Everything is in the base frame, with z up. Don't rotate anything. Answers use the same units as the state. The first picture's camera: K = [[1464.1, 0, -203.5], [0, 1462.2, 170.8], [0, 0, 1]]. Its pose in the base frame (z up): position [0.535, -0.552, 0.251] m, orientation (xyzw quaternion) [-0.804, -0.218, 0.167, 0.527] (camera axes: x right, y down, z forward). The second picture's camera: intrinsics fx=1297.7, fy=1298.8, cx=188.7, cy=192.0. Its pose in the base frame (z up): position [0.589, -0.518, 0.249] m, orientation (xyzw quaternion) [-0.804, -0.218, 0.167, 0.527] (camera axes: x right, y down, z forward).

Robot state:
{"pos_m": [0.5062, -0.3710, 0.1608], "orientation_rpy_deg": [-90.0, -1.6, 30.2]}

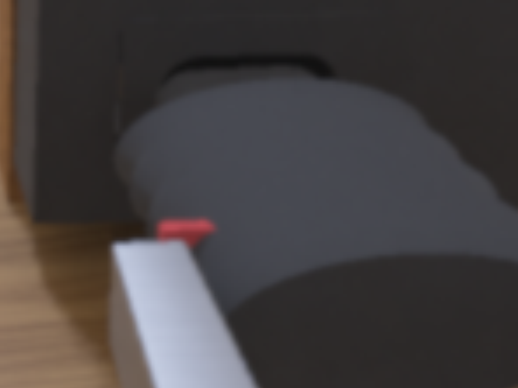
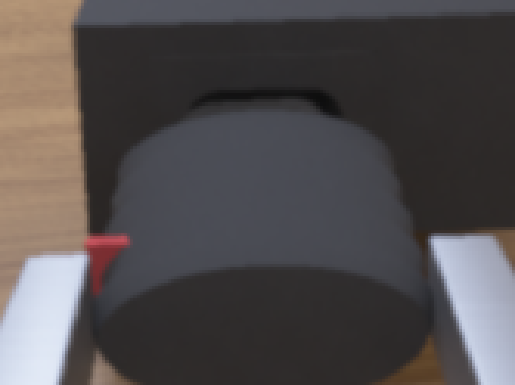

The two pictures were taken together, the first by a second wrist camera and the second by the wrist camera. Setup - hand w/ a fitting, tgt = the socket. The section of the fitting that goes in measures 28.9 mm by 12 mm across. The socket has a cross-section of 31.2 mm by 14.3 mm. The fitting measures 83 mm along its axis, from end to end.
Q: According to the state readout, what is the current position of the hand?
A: [0.5062, -0.3710, 0.1608]
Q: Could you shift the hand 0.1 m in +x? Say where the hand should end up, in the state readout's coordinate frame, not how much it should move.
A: [0.6062, -0.3710, 0.1608]
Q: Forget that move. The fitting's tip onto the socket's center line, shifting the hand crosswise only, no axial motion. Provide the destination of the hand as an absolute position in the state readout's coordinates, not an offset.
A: [0.5083, -0.3698, 0.1615]
